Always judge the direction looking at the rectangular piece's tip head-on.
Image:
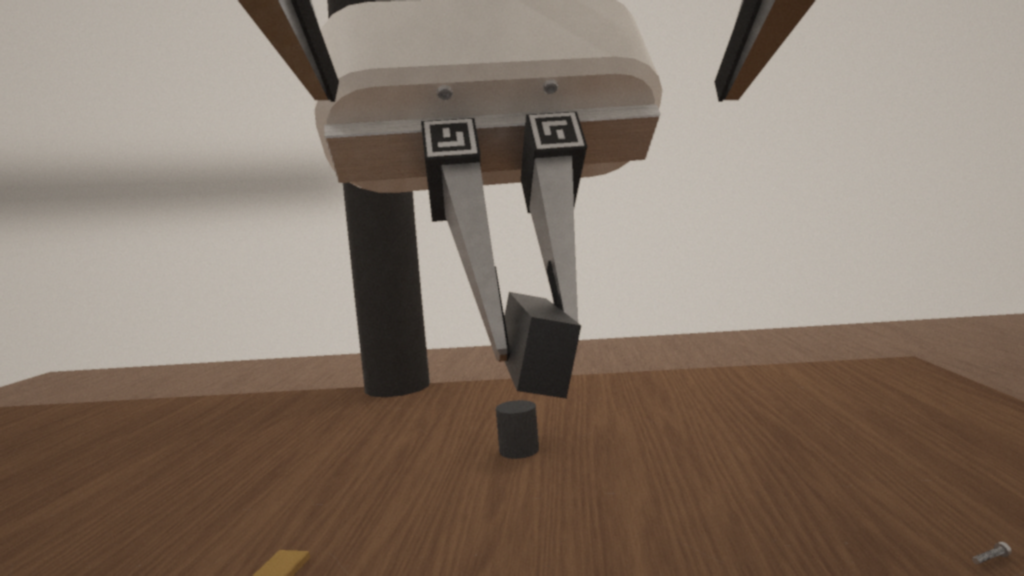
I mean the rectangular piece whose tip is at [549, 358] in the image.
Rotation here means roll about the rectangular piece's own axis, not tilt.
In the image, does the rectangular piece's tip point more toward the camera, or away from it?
Toward

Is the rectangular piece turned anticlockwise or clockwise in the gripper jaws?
Clockwise

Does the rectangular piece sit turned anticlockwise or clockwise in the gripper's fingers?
Clockwise
